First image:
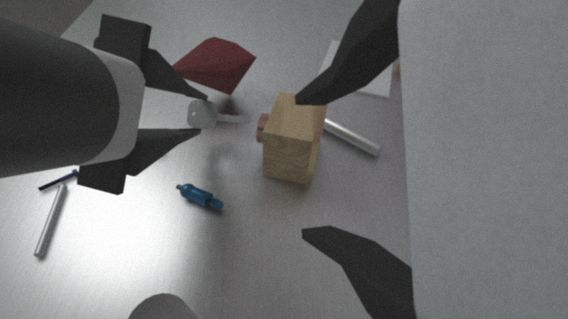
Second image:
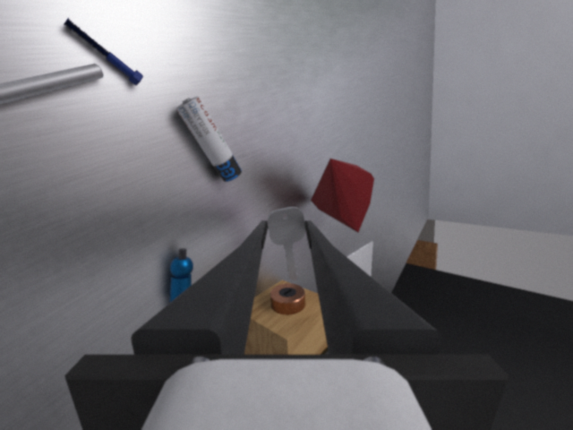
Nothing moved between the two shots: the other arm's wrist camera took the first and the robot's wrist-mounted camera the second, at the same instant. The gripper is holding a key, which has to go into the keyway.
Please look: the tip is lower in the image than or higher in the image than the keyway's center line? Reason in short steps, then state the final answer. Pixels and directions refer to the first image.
Tip at (251, 119), keyway at (260, 127)
Gap along the axis ≈ 9.9 mm
Pushed straight in, it lands at (261, 121)
Its miss has a component of 6.6 px toward the top of the picture
Scale that way ≈ 1.11 px/mm
Offset = 6.6 / 1.11 = 5.9 mm
Final answer: Higher
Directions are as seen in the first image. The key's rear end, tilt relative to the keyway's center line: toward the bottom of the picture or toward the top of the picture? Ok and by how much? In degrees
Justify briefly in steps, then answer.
Tip at (251, 119)
50 mm back along its center line: (196, 114)
If it were straight, that would be at (199, 109)
The difference has a component of 5.0 px toward the bottom of the picture
At about 1.09 px/mm, that's 5.0 / 1.09 = 4.6 mm
Its rear end leans asin(4.6 / 50) = 5° that way, so its tip points toward the top of the picture
Final answer: 5° down
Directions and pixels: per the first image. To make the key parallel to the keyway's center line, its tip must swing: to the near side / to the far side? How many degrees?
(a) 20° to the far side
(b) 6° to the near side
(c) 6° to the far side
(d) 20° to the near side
b
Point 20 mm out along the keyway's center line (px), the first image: (239, 123)
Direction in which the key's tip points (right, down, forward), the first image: [0.99, 0.10, -0.02]
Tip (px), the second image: (294, 279)
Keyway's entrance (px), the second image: (287, 292)
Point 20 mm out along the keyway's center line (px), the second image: (286, 268)
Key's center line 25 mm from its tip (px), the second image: (290, 251)
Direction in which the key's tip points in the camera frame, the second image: [0.14, 0.93, 0.34]
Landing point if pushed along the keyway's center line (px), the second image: (295, 290)
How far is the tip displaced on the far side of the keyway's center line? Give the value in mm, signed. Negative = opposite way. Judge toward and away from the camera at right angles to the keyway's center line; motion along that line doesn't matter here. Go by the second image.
1.2
